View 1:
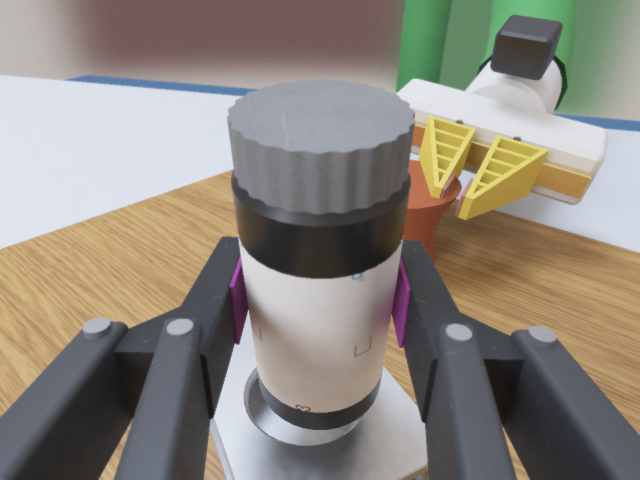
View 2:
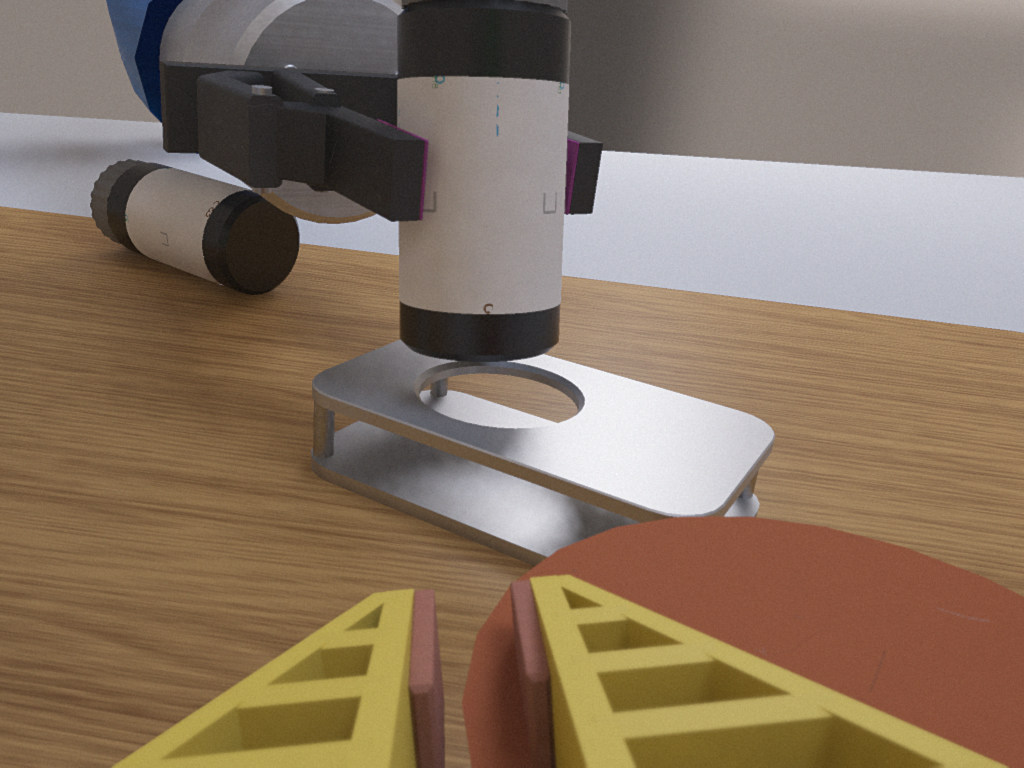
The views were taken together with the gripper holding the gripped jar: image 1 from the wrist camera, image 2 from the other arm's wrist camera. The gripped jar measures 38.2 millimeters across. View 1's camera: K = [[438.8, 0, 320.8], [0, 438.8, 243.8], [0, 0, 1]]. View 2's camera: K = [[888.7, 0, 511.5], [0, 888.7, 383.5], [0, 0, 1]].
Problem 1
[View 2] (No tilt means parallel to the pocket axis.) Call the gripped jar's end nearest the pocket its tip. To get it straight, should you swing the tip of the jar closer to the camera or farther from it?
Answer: farther
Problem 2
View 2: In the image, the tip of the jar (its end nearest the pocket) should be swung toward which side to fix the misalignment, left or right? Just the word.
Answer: left
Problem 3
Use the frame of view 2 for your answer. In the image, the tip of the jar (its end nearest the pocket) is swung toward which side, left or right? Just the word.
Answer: right
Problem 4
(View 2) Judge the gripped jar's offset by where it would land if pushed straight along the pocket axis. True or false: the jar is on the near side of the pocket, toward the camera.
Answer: False
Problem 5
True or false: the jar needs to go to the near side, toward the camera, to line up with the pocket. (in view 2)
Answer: True
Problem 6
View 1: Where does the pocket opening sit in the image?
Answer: (306, 390)
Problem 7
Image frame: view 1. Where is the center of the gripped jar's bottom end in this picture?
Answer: (319, 376)
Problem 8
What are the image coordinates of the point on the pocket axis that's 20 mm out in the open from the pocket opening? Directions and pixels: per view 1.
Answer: (306, 345)
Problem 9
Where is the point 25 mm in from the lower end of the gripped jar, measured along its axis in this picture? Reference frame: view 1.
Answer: (320, 323)
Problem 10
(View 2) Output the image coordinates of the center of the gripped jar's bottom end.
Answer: (479, 345)
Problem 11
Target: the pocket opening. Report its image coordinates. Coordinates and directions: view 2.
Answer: (500, 390)
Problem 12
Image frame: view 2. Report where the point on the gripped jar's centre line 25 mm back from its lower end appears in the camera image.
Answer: (481, 240)
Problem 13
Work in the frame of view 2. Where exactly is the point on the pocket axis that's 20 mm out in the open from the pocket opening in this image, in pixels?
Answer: (507, 313)
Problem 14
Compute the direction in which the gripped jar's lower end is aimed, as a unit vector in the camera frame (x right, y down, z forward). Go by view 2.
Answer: [-0.02, 0.97, 0.26]
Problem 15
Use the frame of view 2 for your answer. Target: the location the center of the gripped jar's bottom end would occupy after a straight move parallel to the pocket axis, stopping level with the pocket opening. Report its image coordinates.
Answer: (475, 387)
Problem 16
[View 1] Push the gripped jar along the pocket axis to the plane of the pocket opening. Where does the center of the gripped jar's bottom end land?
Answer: (319, 399)
